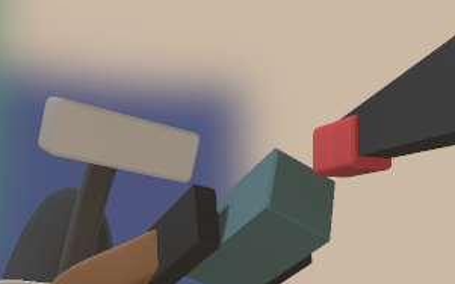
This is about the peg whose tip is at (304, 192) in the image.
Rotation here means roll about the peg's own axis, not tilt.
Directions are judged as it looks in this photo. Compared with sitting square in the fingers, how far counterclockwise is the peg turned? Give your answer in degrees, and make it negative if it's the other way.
-16
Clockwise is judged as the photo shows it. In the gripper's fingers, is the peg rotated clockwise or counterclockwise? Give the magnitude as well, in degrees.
clockwise, 16°
